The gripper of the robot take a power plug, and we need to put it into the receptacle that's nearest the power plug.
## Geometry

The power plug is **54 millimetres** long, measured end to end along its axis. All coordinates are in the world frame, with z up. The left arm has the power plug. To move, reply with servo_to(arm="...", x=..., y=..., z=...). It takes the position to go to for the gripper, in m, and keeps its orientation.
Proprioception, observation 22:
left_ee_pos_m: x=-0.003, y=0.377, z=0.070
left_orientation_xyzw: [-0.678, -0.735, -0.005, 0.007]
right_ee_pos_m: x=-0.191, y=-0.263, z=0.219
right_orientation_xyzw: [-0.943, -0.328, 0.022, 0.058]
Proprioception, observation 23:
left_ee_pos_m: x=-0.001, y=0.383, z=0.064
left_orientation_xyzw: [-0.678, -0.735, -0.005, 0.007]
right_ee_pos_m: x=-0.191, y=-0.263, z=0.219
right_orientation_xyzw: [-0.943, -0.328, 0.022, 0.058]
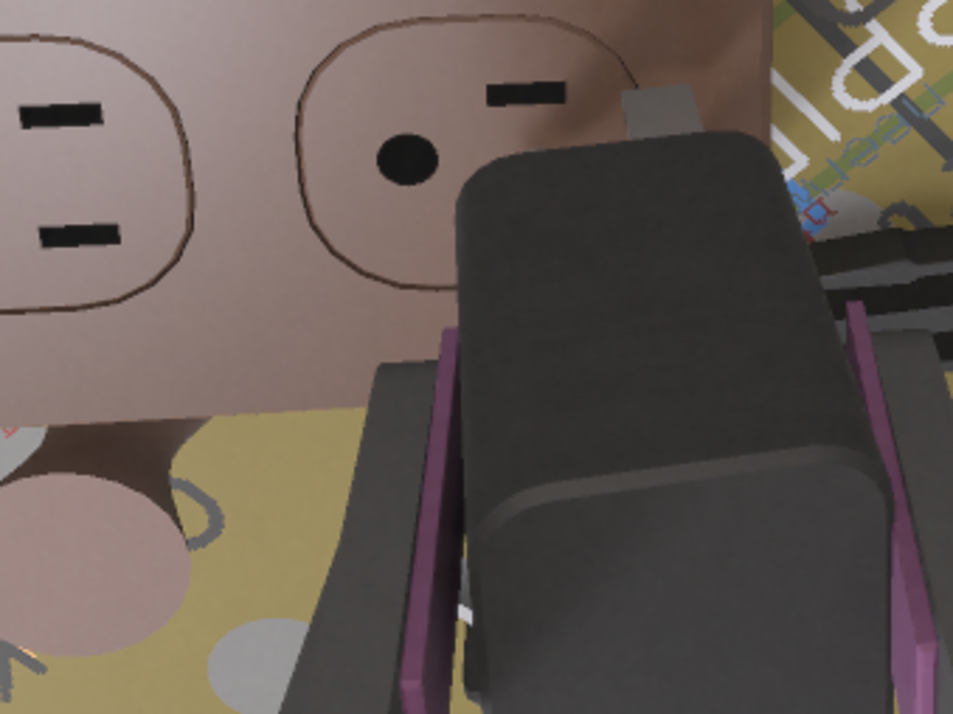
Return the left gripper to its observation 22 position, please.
servo_to(arm="left", x=-0.003, y=0.377, z=0.070)
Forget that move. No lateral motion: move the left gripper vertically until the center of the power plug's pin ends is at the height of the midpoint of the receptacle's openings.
servo_to(arm="left", x=-0.001, y=0.383, z=0.062)
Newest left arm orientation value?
[-0.678, -0.735, -0.005, 0.007]
